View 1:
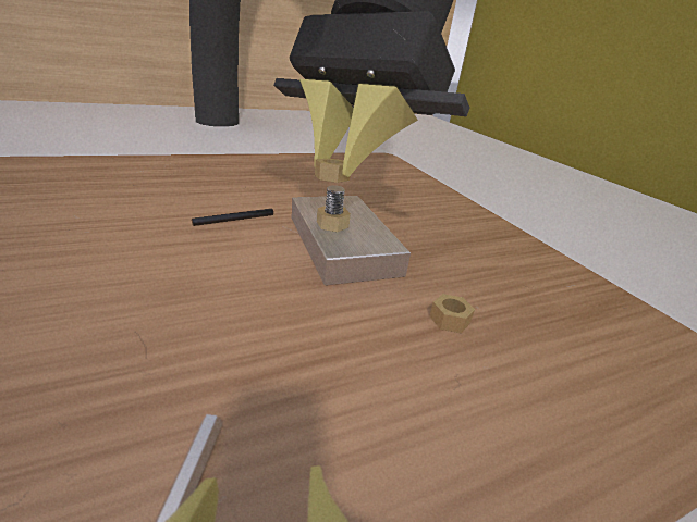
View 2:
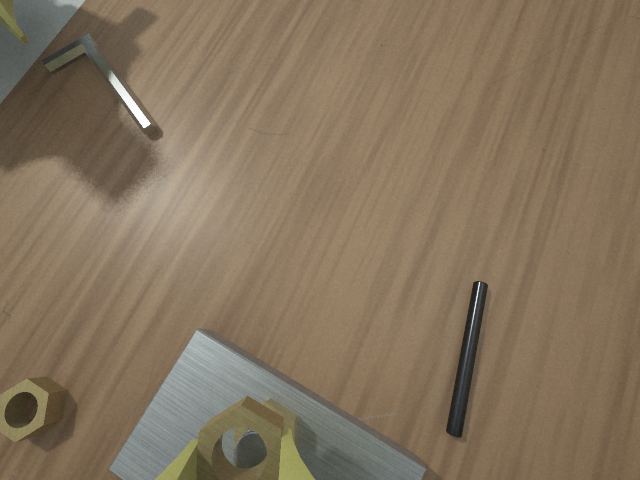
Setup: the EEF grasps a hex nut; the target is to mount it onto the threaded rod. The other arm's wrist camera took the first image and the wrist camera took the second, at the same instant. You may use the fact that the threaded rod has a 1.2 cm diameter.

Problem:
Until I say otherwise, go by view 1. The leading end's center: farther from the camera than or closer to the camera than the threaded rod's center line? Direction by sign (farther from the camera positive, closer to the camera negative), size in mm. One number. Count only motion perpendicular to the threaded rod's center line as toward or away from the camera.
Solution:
-4.3

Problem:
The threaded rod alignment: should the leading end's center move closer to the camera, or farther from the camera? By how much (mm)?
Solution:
4.3 mm farther
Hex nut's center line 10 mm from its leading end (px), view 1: (333, 161)
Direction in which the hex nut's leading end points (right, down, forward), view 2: [-0.04, 0.20, 0.98]
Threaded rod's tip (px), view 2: (253, 455)
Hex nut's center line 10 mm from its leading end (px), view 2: (239, 456)
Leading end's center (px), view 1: (331, 178)

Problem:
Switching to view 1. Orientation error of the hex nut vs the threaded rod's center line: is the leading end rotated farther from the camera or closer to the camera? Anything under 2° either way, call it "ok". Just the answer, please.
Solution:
Closer

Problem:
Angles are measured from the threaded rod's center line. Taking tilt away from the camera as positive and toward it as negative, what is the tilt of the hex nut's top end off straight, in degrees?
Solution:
+6.2°
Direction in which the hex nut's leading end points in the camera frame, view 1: [-0.10, 0.91, 0.41]
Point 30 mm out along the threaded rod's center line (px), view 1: (340, 140)

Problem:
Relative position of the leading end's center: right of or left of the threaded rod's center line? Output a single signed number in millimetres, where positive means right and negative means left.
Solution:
-3.1

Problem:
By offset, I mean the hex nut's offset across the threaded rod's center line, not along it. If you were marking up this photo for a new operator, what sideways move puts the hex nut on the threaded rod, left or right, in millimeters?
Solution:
Right, 3.1 mm
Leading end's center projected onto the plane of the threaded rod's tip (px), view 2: (252, 434)
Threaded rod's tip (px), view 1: (335, 188)
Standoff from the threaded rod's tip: 7.6 mm
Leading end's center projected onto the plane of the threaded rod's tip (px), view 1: (330, 190)
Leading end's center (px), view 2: (246, 441)

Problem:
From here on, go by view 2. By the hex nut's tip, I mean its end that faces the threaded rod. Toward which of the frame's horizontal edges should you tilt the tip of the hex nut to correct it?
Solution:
Toward the bottom edge

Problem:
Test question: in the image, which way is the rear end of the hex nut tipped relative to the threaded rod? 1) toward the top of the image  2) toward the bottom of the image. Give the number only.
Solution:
2

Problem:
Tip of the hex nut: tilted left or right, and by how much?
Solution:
Left by 4.1°

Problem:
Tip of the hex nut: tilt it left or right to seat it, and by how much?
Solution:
Right by 4.1°
